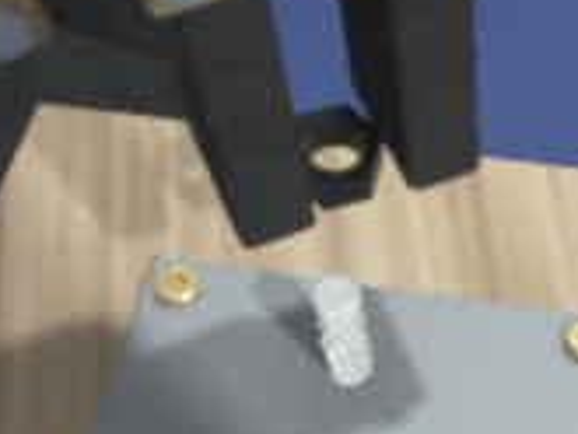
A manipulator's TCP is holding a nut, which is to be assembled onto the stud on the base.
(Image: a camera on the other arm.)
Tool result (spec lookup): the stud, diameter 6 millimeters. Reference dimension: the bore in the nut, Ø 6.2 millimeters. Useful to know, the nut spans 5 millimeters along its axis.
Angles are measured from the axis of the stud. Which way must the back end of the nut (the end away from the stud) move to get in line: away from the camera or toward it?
Away from the camera
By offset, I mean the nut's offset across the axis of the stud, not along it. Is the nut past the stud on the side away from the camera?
Yes
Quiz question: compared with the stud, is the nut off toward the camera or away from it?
Away from it
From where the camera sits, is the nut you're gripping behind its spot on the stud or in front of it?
Behind
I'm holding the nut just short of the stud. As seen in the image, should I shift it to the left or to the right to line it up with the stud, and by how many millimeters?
To the left, 2.7 mm
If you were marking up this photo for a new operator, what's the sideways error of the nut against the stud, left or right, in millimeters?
Right, 2.7 mm
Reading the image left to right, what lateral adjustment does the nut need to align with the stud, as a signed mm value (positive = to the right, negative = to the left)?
-2.7 mm
